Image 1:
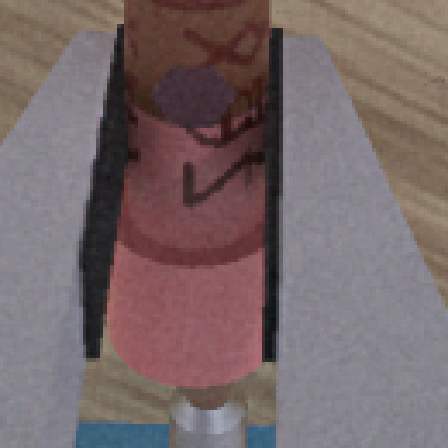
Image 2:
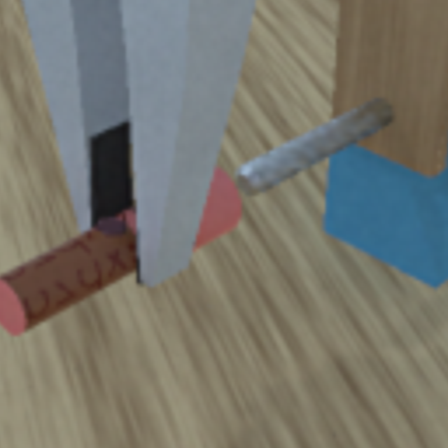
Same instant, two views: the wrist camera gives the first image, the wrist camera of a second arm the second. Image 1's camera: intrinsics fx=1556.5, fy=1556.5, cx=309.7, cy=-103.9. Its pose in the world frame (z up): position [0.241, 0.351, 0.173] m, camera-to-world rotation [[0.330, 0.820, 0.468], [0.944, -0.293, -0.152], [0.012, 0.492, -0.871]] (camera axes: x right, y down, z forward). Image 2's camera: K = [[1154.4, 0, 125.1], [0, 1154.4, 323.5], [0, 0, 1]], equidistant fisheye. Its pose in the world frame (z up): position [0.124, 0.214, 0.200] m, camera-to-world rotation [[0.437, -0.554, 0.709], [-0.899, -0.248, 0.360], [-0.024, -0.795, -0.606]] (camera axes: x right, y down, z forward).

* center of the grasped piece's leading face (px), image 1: (196, 322)
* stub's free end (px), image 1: (208, 392)
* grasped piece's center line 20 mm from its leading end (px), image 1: (196, 170)
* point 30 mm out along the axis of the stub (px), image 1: (209, 174)
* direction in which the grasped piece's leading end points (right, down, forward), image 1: [-0.04, 0.87, 0.49]
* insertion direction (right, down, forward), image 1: [-0.04, 0.87, 0.49]
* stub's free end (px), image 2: (243, 183)
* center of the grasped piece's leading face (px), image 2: (215, 196)
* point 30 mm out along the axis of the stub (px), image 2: (157, 228)
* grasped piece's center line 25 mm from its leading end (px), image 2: (140, 235)
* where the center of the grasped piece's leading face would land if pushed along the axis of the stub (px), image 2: (247, 179)
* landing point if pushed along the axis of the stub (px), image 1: (196, 403)
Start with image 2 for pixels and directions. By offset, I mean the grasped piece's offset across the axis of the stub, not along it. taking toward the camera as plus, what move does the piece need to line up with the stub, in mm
-1.9 mm
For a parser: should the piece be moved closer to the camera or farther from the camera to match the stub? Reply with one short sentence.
It should be moved farther from the camera.
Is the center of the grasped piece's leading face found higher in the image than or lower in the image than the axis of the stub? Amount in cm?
0.03 cm higher
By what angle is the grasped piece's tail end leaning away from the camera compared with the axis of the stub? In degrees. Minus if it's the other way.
0
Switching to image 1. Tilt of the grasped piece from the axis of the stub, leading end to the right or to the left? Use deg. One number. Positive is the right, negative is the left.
0
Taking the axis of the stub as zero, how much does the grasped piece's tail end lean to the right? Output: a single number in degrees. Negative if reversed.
0
